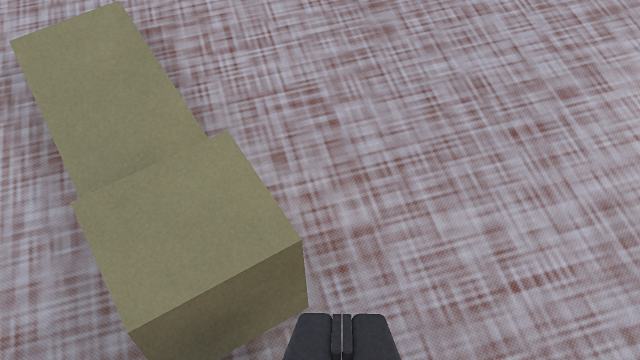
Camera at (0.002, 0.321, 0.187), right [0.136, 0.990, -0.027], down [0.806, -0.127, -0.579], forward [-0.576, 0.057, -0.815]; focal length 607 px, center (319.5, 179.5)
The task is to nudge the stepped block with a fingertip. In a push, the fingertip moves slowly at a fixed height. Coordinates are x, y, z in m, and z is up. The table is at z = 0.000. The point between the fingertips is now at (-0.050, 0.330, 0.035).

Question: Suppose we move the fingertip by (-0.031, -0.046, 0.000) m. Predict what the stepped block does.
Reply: It slides, and turns clockwise by about 15° (seen from above).

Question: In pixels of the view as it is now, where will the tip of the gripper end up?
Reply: (160, 272)
